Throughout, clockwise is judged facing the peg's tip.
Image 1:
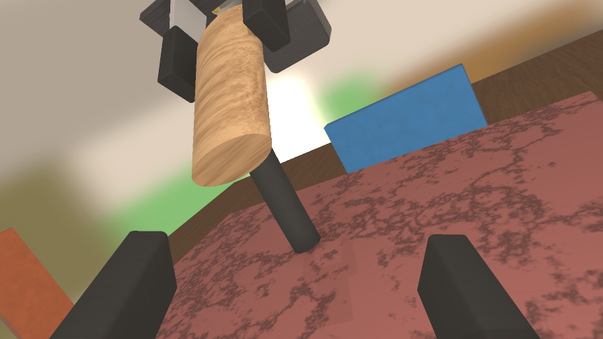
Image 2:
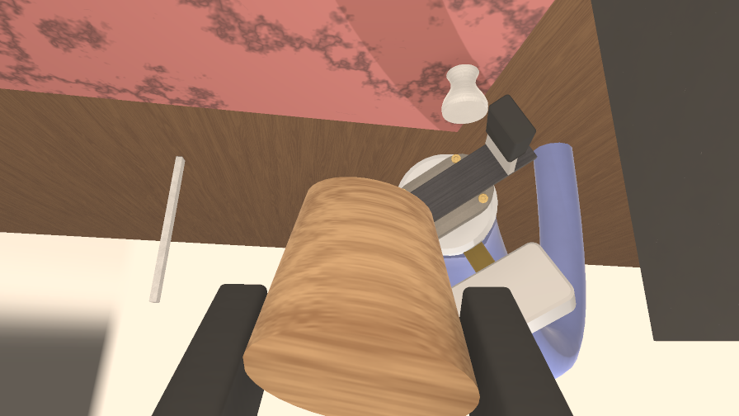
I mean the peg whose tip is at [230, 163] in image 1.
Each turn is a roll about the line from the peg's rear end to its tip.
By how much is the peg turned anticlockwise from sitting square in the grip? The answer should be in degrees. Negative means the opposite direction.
13

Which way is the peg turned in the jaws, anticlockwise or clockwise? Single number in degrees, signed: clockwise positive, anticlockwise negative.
-13
